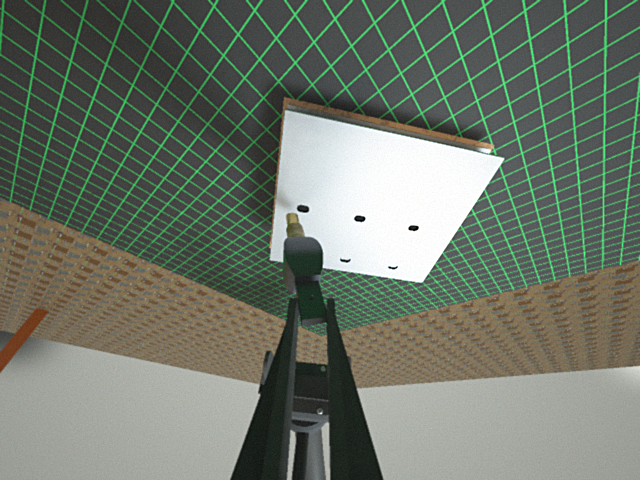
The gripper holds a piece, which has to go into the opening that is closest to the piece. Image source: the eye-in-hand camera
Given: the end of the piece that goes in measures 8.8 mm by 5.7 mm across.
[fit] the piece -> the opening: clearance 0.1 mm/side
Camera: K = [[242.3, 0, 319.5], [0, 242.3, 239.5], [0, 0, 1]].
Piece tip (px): (291, 216)
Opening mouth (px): (303, 208)
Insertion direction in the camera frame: [0.00, -0.61, 0.79]
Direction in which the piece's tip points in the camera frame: [-0.21, -0.61, 0.76]
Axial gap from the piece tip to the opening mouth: 7 mm
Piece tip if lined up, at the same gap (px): (302, 214)
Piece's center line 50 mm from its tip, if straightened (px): (282, 266)
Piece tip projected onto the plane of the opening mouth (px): (292, 210)
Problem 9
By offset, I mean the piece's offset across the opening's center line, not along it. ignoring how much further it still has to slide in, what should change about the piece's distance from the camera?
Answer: make it closer
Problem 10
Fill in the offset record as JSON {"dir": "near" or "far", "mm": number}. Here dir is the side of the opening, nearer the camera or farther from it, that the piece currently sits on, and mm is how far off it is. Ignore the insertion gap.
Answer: {"dir": "far", "mm": 3}
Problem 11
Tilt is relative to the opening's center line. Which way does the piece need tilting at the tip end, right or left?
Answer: Right
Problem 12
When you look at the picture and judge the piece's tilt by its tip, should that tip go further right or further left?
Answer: The tip should go further right.
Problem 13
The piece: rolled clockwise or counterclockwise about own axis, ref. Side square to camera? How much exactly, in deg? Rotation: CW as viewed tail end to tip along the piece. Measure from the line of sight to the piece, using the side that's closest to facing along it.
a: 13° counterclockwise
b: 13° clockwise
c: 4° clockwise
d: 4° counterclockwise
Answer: b
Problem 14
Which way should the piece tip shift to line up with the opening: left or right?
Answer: Right
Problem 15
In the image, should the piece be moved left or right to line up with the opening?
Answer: Right
